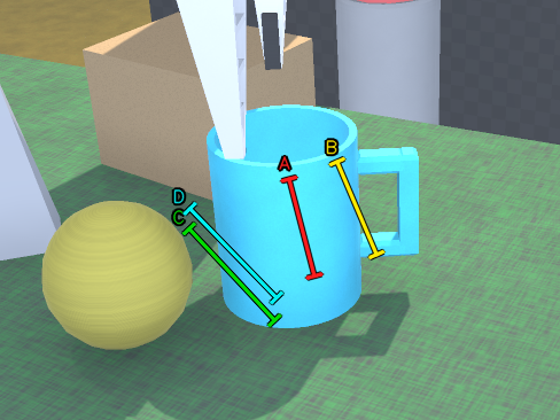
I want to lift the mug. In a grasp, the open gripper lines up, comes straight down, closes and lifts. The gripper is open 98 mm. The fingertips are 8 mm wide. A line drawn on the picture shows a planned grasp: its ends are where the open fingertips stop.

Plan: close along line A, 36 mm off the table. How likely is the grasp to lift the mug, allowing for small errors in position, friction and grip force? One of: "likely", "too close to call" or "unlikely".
likely
